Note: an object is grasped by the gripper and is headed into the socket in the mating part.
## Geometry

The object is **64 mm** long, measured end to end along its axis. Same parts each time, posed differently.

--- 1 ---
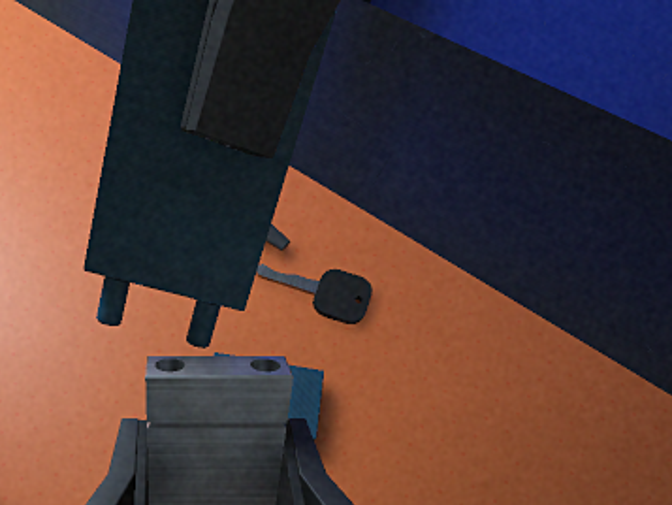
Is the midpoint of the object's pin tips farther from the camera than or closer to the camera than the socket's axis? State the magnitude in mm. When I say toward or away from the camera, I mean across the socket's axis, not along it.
Farther, 8.3 mm
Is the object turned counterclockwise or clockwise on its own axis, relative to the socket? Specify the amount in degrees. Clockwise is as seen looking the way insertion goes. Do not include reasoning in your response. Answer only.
Counterclockwise, 1°
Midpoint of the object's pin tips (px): (153, 334)

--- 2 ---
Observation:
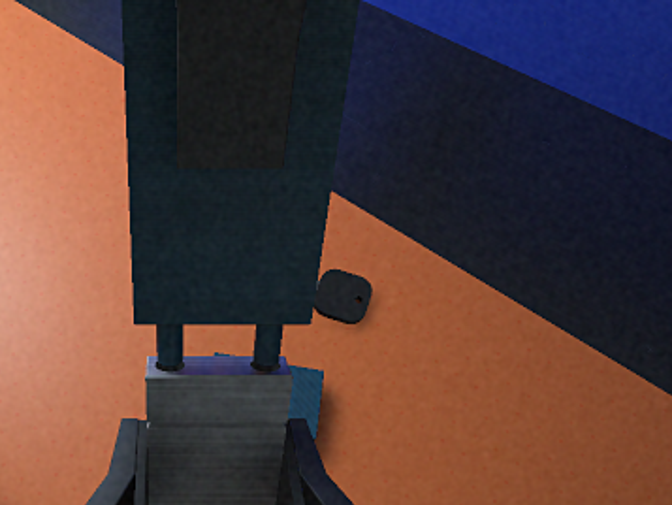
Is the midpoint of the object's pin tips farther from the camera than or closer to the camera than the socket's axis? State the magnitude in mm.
0.0 mm
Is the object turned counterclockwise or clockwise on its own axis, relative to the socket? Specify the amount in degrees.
0°
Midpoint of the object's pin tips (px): (217, 362)

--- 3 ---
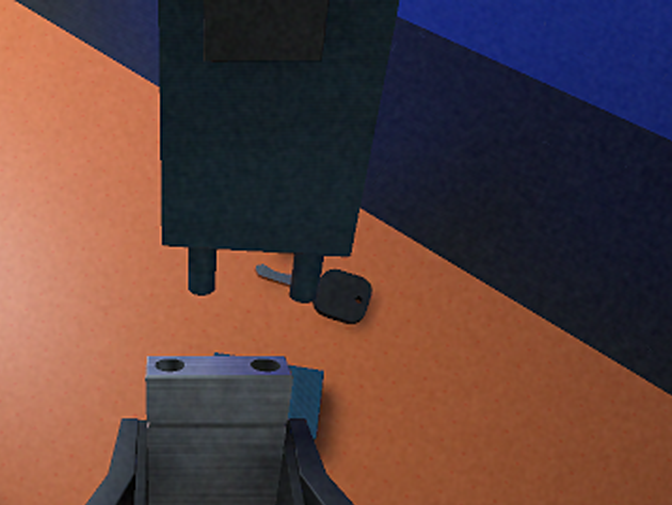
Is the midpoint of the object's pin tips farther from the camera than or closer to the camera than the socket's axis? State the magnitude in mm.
Farther, 2.8 mm
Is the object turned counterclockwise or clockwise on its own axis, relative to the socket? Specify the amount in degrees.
Clockwise, 12°
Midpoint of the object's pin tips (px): (251, 295)

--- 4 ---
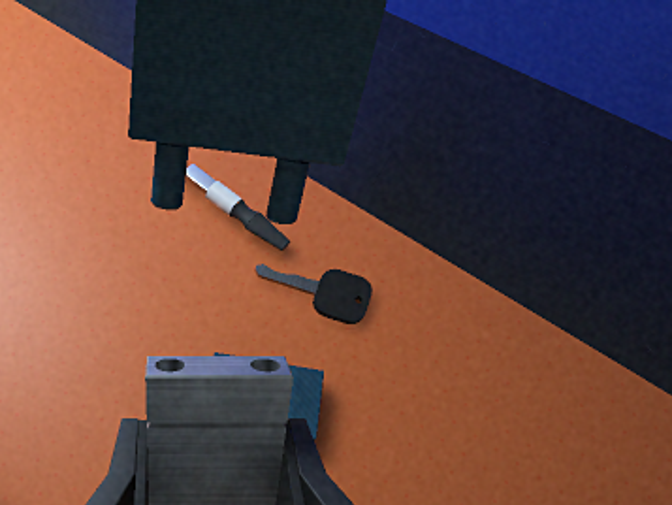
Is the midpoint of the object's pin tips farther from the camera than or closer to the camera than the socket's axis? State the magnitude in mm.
Closer, 3.7 mm
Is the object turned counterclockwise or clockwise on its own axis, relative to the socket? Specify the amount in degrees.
Clockwise, 1°
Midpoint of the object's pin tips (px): (223, 214)

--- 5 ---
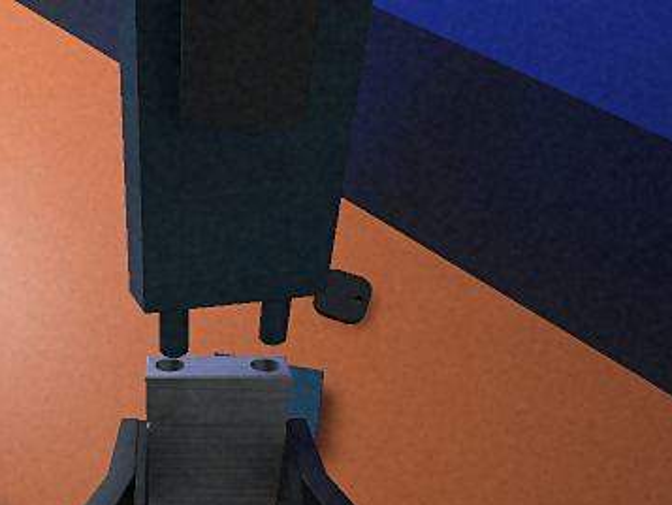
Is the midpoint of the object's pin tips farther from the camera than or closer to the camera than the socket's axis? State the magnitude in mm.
Closer, 7.4 mm
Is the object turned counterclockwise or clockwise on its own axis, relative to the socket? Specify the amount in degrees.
Counterclockwise, 16°
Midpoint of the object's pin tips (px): (224, 347)
